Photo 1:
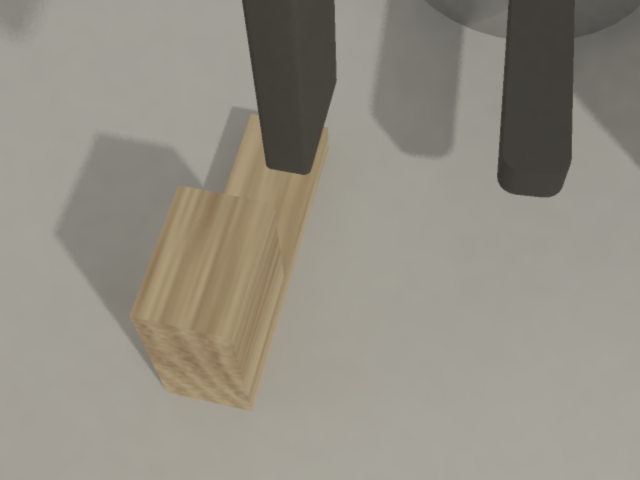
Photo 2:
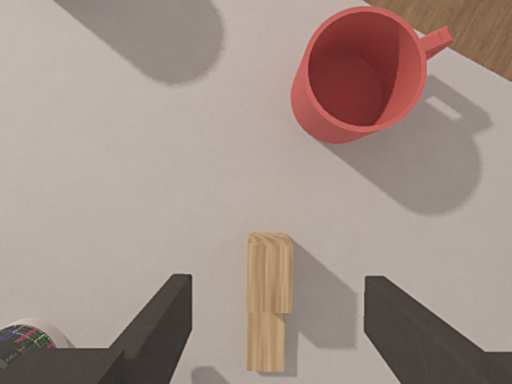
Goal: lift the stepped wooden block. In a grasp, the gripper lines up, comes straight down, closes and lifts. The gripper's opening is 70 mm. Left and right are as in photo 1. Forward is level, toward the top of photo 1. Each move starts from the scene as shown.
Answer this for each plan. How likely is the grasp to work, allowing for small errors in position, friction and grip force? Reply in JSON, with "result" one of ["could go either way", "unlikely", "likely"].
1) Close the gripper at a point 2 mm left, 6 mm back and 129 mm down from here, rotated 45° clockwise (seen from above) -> {"result": "unlikely"}
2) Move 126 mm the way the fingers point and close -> {"result": "likely"}
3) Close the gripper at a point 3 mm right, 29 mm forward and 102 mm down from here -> {"result": "could go either way"}
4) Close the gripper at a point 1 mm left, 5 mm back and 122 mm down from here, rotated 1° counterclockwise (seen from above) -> {"result": "likely"}
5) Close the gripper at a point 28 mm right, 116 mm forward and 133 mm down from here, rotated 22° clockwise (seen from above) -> {"result": "unlikely"}
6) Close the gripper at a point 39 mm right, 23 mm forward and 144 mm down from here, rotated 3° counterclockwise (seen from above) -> {"result": "unlikely"}
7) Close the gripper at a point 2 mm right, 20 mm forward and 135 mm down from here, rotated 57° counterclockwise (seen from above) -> {"result": "likely"}
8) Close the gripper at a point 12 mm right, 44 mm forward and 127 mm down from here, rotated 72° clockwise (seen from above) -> {"result": "unlikely"}
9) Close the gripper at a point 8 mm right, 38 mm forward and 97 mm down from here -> {"result": "unlikely"}
